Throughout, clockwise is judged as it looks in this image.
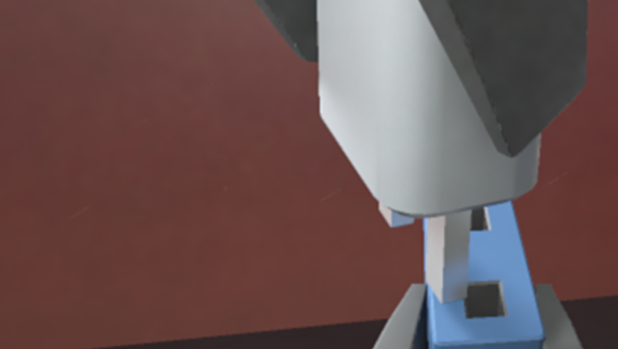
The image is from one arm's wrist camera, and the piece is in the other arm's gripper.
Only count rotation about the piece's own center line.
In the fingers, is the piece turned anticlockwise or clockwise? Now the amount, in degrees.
20° clockwise
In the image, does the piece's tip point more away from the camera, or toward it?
away
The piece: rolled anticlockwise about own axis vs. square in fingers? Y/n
no
